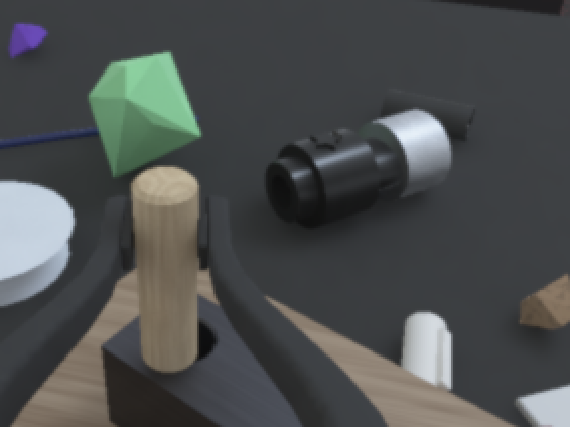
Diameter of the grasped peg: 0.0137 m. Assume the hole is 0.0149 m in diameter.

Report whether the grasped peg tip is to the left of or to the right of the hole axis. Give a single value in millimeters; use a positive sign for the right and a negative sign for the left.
-4.1
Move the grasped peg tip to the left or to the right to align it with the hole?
Right
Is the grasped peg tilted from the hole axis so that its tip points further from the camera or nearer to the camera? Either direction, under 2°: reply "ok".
ok
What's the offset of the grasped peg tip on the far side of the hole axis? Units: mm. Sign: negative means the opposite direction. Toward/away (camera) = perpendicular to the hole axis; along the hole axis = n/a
-5.2
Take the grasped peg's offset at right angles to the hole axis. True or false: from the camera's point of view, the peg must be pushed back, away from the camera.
True
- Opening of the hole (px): [186, 338]
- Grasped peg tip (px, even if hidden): [169, 353]
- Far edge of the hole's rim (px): [185, 317]
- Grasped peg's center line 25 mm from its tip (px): [167, 277]
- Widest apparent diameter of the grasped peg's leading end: 45 px
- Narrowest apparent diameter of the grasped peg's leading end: 34 px
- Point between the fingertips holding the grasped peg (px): [167, 205]
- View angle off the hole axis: 44°
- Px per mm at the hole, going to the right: 3.9
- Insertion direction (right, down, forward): [0.00, 0.83, 0.56]
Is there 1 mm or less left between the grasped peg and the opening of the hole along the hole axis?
Yes
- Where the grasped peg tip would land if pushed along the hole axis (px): [169, 354]
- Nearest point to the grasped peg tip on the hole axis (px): [186, 337]
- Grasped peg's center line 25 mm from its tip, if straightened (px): [167, 277]
